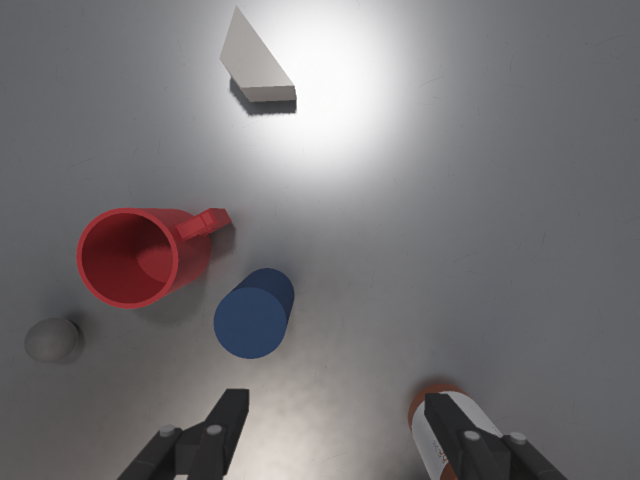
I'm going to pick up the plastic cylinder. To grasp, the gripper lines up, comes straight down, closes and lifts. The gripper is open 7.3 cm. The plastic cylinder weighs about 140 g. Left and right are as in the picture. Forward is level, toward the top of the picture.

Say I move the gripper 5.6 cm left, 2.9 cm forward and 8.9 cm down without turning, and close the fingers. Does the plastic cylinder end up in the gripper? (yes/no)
no

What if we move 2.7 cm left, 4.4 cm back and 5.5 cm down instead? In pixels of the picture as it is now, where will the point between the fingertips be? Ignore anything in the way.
[283, 428]

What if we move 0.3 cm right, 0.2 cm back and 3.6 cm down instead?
[339, 370]

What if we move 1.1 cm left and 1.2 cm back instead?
[311, 431]

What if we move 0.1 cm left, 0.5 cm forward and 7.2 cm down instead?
[330, 333]
